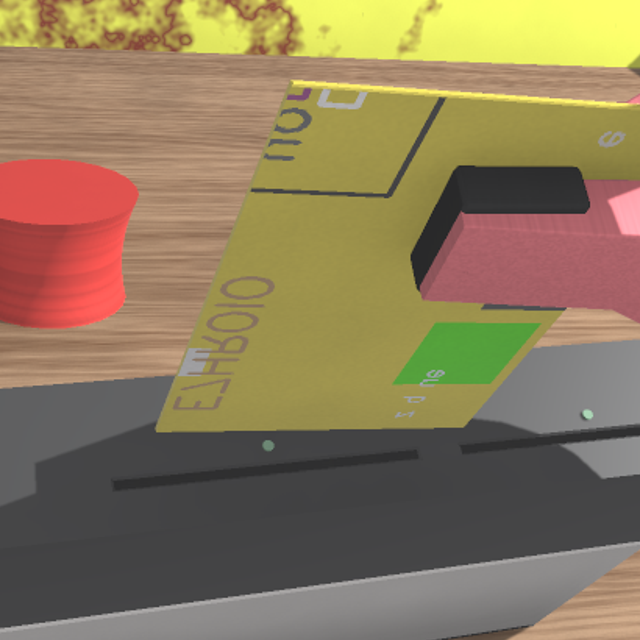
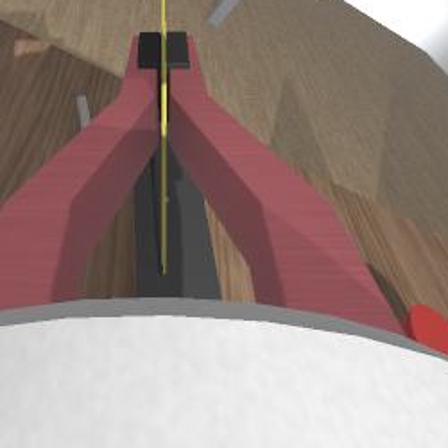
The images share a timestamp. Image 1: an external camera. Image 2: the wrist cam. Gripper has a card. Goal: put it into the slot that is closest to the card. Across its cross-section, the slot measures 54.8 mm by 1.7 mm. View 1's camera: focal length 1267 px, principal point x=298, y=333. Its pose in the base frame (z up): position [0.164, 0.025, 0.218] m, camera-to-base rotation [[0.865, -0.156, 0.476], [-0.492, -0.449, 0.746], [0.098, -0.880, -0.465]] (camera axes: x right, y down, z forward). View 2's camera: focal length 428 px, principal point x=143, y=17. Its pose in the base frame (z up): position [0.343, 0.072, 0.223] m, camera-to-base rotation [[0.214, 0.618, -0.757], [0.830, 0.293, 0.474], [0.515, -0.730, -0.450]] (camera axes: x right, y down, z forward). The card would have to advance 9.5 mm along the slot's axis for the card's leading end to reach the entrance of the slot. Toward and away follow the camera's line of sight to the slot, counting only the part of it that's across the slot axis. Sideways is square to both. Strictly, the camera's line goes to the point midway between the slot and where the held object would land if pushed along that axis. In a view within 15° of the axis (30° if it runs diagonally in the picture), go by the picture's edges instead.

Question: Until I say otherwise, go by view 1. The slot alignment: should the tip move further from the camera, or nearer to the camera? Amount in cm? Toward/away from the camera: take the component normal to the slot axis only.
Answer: 0.57 cm nearer
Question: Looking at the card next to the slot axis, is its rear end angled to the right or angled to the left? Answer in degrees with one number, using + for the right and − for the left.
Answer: 0
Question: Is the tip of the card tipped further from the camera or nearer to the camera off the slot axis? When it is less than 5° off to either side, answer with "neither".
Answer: neither
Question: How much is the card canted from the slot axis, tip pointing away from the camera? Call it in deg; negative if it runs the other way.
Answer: -1
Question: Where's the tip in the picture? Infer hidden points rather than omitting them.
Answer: x=314, y=427
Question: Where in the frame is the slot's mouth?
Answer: x=272, y=468
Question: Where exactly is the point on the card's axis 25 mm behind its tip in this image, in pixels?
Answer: x=359, y=357
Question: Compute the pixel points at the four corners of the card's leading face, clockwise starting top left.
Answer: x=163, y=427, x=454, y=423, x=455, y=428, x=164, y=432
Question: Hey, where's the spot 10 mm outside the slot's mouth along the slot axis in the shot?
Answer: x=286, y=444
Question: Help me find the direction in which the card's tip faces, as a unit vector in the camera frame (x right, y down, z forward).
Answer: [-0.26, 0.49, 0.83]
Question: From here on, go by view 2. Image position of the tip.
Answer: x=163, y=198
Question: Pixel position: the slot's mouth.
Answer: x=155, y=200
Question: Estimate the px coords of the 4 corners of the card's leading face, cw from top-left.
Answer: x=161, y=143, x=163, y=143, x=165, y=270, x=162, y=269
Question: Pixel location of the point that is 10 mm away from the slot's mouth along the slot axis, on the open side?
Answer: x=155, y=185
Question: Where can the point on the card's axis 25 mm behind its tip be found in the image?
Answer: x=163, y=155
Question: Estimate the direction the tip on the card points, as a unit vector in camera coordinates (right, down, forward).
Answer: [0.03, 0.83, 0.56]
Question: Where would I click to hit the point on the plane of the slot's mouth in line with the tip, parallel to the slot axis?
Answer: x=163, y=213
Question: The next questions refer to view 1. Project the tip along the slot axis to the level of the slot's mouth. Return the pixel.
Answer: x=300, y=451
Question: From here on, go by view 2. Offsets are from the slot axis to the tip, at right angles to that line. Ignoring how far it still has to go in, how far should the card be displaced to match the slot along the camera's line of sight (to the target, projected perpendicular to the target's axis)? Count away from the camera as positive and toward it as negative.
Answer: +5.4 mm
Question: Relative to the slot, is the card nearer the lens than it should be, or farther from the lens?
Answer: Nearer
